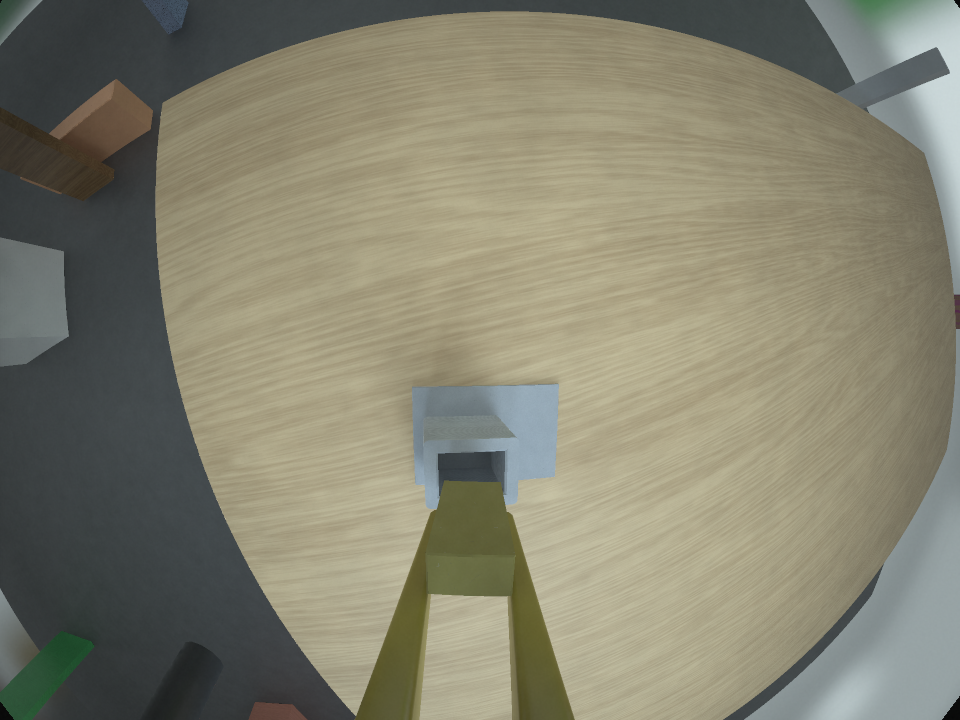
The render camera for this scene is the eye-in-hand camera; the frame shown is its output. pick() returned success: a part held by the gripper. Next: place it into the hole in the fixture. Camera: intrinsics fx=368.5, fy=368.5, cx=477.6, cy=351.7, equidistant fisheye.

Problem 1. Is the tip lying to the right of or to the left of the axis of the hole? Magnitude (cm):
0.34 cm left
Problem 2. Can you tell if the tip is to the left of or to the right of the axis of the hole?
Left
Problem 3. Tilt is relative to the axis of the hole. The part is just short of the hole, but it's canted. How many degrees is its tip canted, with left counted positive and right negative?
-7°
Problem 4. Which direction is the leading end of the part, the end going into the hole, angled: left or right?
right
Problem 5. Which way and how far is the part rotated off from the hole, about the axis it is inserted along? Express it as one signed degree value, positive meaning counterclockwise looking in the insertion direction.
-2°
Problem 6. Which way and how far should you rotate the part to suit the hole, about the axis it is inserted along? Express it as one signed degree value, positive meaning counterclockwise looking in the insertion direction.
+2°
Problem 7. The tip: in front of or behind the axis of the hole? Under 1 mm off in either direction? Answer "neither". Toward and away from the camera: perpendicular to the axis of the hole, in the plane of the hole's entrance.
Behind
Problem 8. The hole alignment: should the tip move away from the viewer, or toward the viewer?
Toward
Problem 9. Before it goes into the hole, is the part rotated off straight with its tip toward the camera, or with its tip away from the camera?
It's rotated with its tip away from the camera.
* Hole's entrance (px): (472, 474)
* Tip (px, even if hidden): (472, 496)
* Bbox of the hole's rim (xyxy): [437, 451, 505, 496]
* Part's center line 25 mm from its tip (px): (471, 518)
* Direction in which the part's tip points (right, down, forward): [-0.01, 0.02, 1.00]
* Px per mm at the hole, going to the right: 2.0
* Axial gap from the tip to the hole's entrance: 1.21 cm
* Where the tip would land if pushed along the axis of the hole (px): (469, 486)
